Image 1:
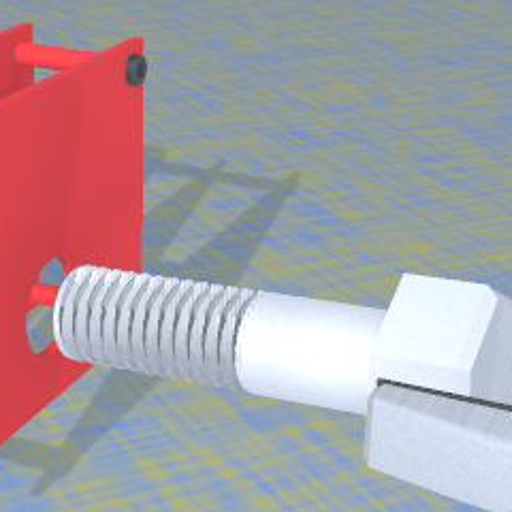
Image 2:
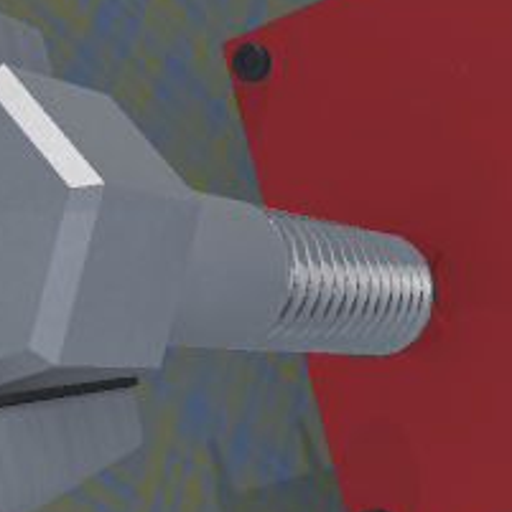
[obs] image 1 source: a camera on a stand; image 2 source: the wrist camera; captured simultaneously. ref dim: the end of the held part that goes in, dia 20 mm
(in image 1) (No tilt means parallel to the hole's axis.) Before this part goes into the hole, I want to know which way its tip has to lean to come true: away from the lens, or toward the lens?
Toward the lens

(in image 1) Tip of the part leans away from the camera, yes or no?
Yes

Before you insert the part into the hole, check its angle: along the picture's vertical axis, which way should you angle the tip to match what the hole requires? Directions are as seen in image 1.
Up

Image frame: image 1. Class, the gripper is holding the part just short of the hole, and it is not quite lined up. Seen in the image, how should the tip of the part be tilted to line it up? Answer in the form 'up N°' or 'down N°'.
up 1.8°
